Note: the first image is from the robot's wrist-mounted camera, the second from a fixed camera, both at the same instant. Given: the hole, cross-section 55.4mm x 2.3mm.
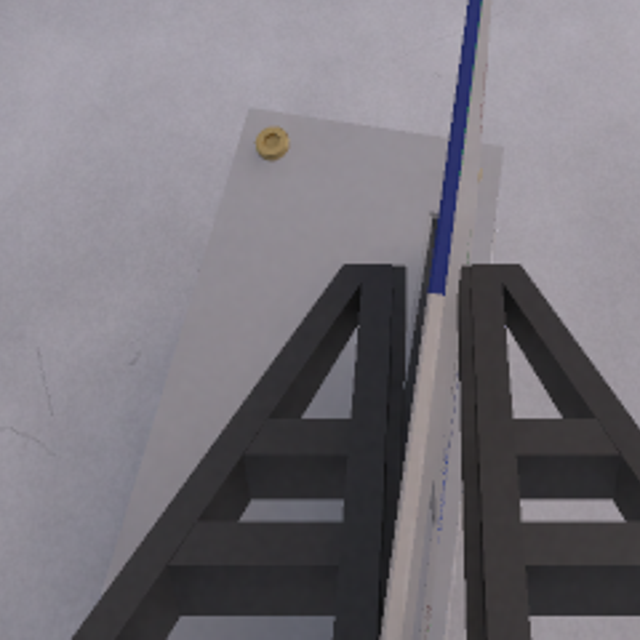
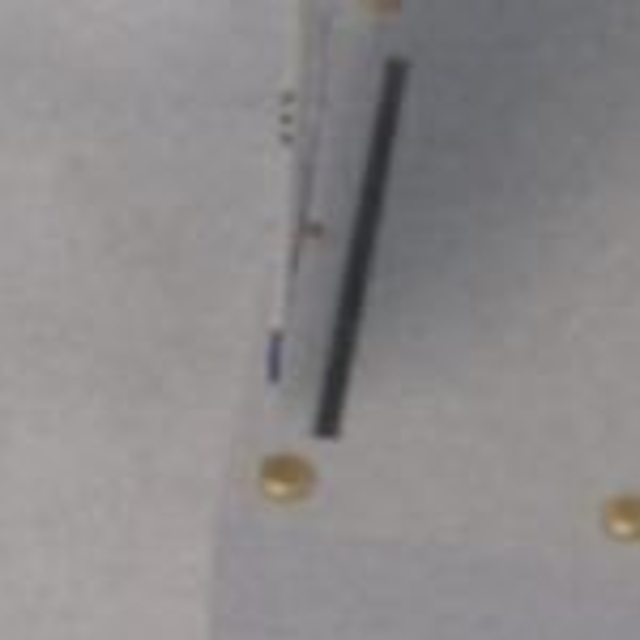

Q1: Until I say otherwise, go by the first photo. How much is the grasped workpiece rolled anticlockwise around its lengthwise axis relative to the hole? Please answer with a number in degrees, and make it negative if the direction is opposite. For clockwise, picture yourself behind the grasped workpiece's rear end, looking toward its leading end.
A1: 1

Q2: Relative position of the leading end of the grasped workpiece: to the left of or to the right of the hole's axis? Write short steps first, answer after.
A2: Leading end at (448, 431), hole at (406, 428)
Gap along the axis ≈ 4.3 mm
Pushed straight in, it lands at (448, 436)
Its miss has a component of 41.9 px to the right
Scale that way ≈ 7.65 px/mm
Offset = 41.9 / 7.65 = 5.5 mm
=> right

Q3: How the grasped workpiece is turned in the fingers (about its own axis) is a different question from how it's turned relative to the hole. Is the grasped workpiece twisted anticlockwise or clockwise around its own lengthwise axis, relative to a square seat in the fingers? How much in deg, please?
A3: clockwise, 8 degrees

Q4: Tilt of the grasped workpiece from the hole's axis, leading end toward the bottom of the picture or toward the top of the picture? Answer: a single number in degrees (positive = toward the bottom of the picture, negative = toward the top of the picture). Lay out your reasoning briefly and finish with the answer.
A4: Leading end at (448, 431)
50 mm back along its center line: (449, 334)
If it were straight, that would be at (449, 334)
The difference has a component of 0.0 px toward the top of the picture
At about 12.6 px/mm, that's 0.0 / 12.6 = 0.0 mm
Its rear end leans asin(0.0 / 50) = 0° that way
=> 0

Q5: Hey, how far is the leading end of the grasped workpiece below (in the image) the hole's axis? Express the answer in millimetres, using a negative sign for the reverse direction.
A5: 1.0
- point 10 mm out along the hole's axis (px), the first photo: (403, 414)
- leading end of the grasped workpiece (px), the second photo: (305, 192)
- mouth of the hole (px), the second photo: (363, 236)
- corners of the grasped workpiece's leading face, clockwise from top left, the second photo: (329, 21), (338, 22), (279, 375), (269, 374)
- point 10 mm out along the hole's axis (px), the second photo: (369, 150)
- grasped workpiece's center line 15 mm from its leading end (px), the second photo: (313, 60)
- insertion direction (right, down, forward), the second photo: [-0.01, 0.67, 0.74]
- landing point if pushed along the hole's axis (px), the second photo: (303, 229)

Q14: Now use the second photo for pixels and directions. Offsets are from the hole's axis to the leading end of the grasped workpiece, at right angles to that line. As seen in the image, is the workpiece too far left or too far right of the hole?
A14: Too far left

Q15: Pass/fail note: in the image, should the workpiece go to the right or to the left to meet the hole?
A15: To the right
